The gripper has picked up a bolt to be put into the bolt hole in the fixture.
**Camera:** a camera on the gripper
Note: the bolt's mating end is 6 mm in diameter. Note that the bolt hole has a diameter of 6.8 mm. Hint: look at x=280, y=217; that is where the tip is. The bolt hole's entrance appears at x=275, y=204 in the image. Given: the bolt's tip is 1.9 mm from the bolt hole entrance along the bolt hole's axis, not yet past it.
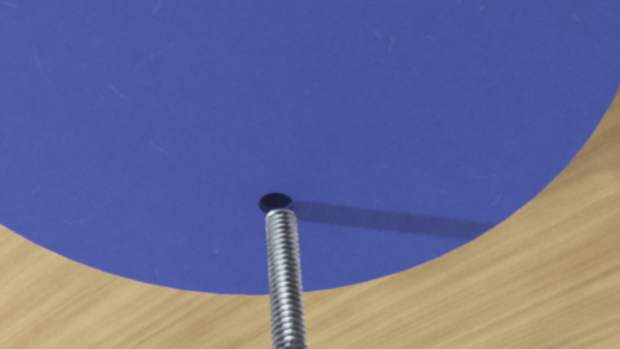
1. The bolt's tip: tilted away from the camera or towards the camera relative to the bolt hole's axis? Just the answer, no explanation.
Towards

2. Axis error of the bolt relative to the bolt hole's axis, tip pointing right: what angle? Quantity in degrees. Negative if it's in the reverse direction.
-4

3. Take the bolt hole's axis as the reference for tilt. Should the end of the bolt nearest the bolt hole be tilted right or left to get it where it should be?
right

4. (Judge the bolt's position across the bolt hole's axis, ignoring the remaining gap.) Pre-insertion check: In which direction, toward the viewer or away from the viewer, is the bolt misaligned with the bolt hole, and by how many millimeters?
Away from the viewer, 1.3 mm

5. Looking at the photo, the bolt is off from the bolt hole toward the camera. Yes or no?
No
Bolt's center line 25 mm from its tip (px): x=289, y=343
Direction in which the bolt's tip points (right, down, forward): [-0.07, -0.64, 0.77]
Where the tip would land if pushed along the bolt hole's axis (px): x=281, y=209
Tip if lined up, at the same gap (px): x=275, y=212
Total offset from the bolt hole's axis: 1.7 mm
